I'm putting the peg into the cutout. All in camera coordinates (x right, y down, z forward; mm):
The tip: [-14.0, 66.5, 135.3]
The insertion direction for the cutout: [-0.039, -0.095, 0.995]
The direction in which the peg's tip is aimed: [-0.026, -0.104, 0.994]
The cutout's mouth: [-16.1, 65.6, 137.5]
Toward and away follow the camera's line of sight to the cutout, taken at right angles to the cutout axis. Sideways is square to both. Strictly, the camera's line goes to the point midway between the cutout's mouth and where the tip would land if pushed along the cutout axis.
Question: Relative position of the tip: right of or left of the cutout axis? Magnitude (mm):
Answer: Right, 2 mm

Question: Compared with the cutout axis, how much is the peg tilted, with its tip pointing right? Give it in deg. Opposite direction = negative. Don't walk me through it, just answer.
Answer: 1

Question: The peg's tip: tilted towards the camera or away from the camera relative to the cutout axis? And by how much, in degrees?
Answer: Towards, 1 degree
